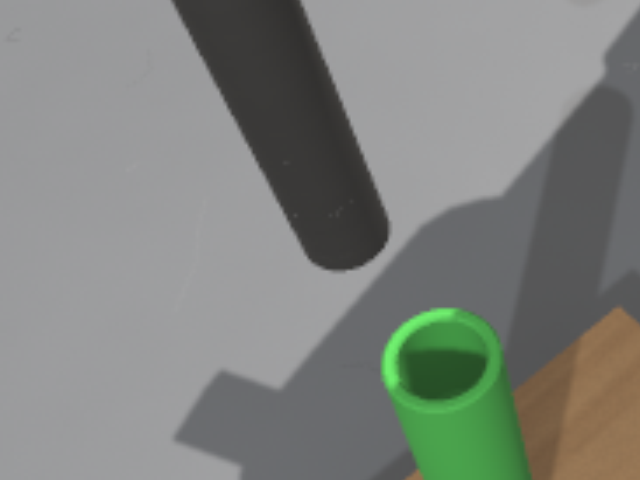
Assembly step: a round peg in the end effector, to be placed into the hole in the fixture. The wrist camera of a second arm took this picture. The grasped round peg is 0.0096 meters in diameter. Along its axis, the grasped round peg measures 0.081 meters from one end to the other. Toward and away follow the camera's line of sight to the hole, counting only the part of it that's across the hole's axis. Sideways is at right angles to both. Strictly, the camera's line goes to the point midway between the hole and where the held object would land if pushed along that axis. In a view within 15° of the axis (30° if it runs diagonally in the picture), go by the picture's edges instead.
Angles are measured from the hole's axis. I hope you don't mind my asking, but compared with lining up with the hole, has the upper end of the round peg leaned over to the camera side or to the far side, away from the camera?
Camera side
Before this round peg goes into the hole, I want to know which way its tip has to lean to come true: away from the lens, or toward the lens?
Toward the lens
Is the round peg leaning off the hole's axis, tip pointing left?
no
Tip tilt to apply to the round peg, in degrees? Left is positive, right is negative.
+2°
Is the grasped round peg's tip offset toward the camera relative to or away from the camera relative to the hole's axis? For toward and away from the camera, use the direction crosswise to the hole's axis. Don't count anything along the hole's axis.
away
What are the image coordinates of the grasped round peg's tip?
[346, 233]
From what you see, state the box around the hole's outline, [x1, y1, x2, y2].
[395, 318, 487, 397]
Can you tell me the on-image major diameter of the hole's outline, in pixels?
93
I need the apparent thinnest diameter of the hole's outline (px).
77
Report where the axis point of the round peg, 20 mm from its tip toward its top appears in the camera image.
[291, 116]
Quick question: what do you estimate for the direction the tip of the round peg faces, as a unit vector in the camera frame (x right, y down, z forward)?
[0.05, 0.55, 0.83]
